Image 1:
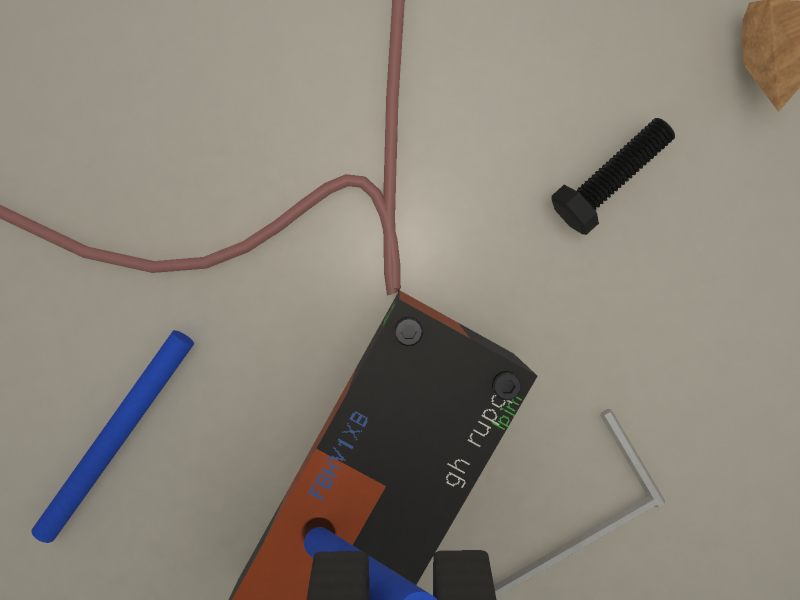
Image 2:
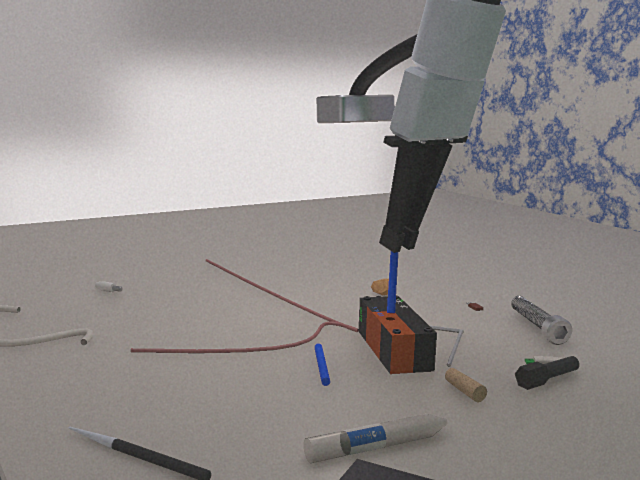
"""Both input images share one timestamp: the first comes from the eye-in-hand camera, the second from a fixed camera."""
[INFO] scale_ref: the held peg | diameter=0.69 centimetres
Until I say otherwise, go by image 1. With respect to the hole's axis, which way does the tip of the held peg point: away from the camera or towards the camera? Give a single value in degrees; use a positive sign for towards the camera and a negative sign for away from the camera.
-21
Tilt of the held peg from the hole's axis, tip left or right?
Left
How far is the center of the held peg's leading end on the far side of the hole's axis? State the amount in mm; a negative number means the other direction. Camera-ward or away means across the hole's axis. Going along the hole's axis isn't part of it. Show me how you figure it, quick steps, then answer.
Image 1: tip at (318, 542), hole at (318, 534)
Image 2: tip at (391, 313), hole at (390, 318)
Let g be the gap along the axis, d the offset away from image 1's camera, and s the offset to the right in image 1
s ≈ 0.5 mm
In image 1 it looks 1.8 mm out along the axis: 0.42 g + 0.91 d = 1.8
In image 2 it looks 4.7 mm out along the axis: 0.95 g - 0.28 d + 0.17 s = 4.7
Solving: g = 4.8 mm, d = -0.2 mm
Final answer: -0.2
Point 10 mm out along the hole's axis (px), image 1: (313, 553)
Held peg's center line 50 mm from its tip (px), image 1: (377, 587)
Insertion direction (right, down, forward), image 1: [0.00, -0.08, 1.00]
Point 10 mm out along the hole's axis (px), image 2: (390, 307)
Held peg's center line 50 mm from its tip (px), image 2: (394, 254)
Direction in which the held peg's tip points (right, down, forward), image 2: [-0.08, 0.98, -0.19]
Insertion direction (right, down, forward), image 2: [-0.03, 0.97, 0.23]
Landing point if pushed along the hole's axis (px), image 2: (390, 318)
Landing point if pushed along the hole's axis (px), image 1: (321, 533)
